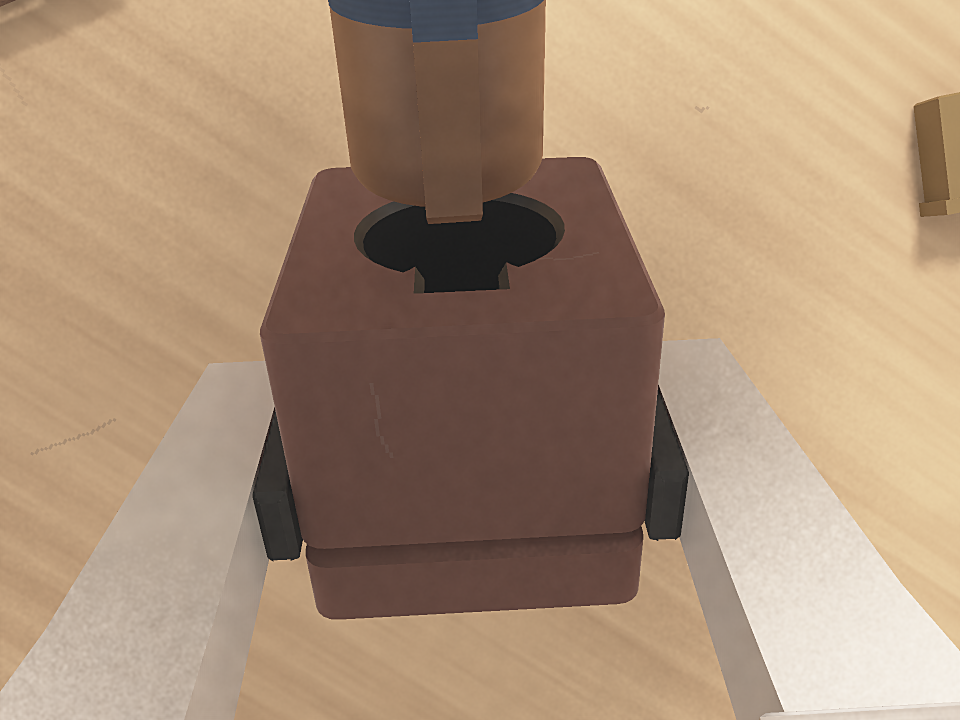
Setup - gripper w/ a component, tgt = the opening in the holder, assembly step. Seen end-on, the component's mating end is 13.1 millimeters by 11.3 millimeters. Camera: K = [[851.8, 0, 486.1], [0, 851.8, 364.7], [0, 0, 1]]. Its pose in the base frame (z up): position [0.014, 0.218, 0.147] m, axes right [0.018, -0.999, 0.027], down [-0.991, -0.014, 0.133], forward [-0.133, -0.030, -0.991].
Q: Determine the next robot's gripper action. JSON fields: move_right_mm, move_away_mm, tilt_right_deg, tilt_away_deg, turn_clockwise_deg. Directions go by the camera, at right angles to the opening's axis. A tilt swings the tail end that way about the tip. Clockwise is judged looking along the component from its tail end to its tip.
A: {"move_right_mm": 0.5, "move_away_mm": 3.4, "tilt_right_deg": 0, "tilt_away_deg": 5, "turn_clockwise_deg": 3}
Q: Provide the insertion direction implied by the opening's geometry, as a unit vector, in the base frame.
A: [-0.90, -0.06, -0.43]
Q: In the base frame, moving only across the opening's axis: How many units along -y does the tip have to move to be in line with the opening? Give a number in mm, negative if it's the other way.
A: 0.4
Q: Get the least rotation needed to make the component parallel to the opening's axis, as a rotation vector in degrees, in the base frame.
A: [0, 5, 0]
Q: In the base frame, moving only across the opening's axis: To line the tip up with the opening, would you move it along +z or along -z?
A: -z
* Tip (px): [447, 163]
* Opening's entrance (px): [459, 228]
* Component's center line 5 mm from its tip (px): [442, 79]
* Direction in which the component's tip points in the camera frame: [0.02, 0.78, 0.62]
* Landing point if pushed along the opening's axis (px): [452, 251]
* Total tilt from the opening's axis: 5°
